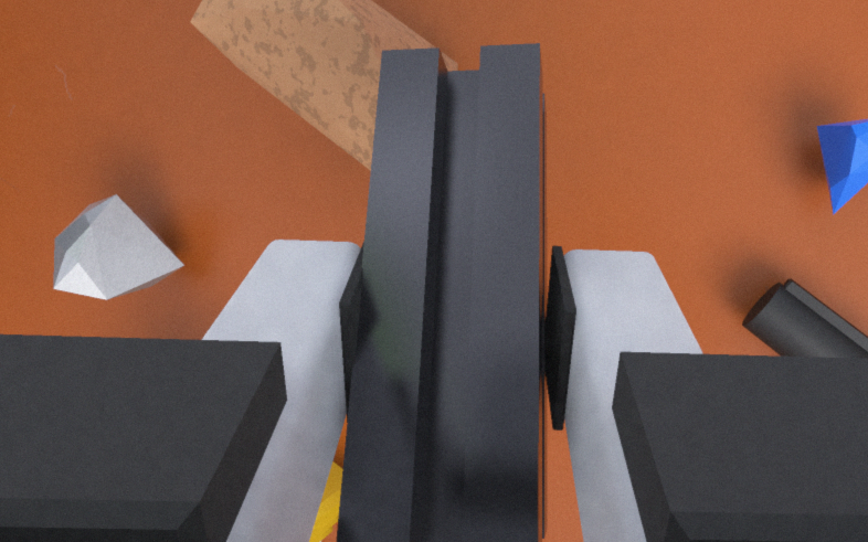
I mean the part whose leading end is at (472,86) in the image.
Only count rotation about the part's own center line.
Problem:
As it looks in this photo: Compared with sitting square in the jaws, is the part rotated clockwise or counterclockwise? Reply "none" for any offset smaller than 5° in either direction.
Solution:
counterclockwise
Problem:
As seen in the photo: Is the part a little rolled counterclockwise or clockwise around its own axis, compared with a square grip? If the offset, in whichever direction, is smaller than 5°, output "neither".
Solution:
counterclockwise
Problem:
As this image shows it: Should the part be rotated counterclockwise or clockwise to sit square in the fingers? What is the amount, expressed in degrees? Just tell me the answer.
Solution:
9° clockwise
